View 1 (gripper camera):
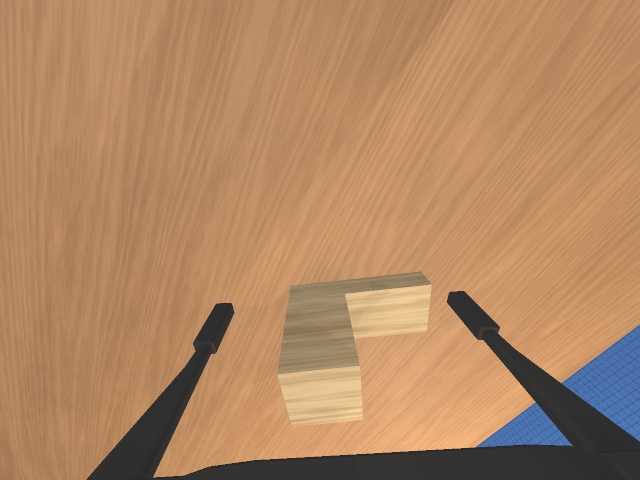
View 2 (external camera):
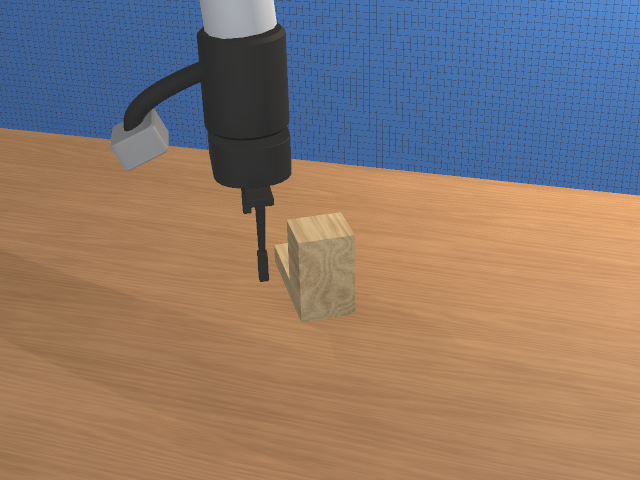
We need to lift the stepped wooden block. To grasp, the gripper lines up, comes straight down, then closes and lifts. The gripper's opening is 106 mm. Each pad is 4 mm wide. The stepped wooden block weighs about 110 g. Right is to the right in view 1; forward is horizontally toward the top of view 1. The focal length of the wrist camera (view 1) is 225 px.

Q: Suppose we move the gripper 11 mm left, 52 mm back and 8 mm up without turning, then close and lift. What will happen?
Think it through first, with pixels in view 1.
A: Open fingertips: [224, 391] and [415, 381]
Their height above the table: 67 mm
Way in: clear.
The fingers overlap it by 6 mm from their tips.
Width at the pads: 40 mm
Once gripped, the pads press on it head-on.
Weight: about 110 g
Center of mass: [339, 331], 14 mm horizontally from the middle of where it's gripped
The pads can hold that.
Answer: It's held firmly, and lifts cleanly.
